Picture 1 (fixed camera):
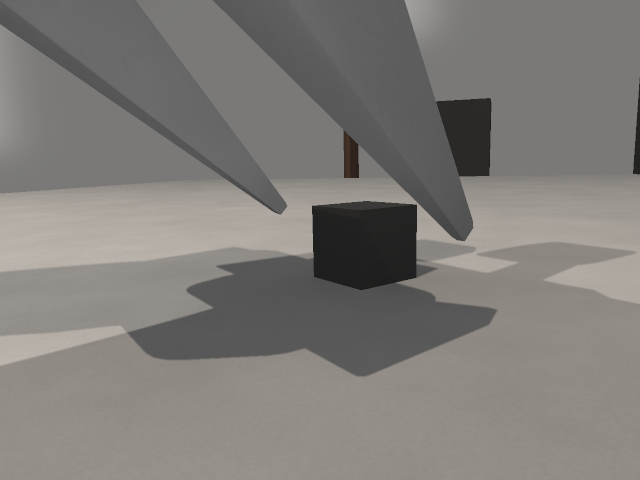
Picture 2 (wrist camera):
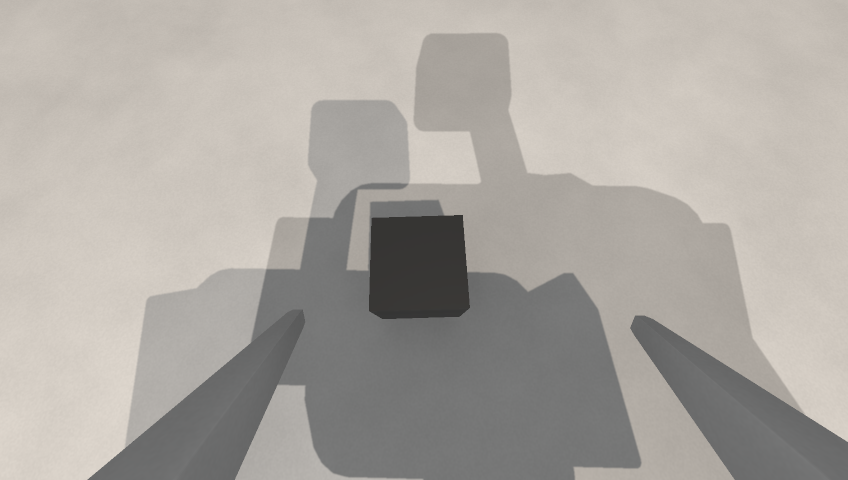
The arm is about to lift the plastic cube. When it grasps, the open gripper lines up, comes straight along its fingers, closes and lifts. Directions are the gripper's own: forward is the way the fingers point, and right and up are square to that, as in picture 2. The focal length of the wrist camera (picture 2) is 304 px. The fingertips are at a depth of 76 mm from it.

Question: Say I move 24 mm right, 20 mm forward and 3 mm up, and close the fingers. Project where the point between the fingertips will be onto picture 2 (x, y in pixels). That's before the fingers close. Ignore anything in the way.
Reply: (538, 269)

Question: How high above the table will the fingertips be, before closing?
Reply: 10 mm

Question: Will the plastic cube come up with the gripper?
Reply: No

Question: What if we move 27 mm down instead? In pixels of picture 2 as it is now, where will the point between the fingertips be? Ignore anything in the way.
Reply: (460, 391)

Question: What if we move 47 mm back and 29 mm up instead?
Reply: (567, 442)
